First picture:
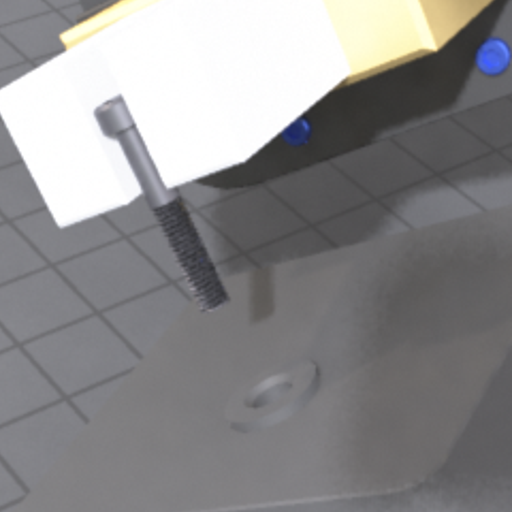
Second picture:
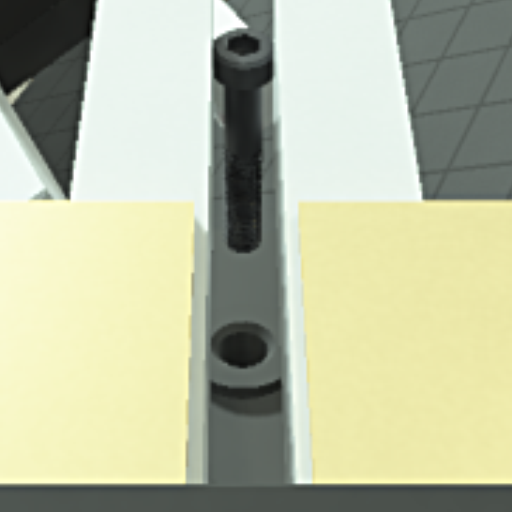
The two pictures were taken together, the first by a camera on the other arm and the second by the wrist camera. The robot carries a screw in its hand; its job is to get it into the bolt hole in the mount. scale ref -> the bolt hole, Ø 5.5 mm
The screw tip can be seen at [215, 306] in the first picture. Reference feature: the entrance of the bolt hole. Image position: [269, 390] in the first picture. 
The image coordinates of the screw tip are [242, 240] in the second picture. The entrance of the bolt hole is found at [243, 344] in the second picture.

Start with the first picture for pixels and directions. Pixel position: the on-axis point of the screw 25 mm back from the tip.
[119, 106]

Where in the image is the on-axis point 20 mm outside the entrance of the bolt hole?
[190, 253]

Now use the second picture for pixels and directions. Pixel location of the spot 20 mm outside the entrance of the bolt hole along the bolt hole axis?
[243, 192]

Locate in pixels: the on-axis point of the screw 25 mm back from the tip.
[243, 52]

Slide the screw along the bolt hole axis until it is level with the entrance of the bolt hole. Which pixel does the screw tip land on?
[242, 338]

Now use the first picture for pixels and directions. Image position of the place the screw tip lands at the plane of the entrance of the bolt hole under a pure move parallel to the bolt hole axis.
[266, 395]

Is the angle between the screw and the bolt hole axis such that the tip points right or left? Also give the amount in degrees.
Left, 4.2°

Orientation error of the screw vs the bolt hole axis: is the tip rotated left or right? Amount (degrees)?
Left, 4.2°

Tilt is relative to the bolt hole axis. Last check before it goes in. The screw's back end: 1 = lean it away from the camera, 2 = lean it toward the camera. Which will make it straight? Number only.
2

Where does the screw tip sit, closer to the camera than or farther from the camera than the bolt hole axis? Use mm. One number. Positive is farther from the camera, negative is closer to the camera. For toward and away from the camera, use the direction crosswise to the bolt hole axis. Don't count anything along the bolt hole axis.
-0.8

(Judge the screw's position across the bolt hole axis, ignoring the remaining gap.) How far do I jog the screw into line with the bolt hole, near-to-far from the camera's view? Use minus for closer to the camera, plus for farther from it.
+0.8 mm

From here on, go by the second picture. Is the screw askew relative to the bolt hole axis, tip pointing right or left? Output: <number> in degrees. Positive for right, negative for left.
-0.2

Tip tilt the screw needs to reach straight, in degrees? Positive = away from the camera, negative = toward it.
-7.1°

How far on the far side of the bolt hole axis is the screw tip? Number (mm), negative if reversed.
1.0

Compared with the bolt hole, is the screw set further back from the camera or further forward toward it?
Further back
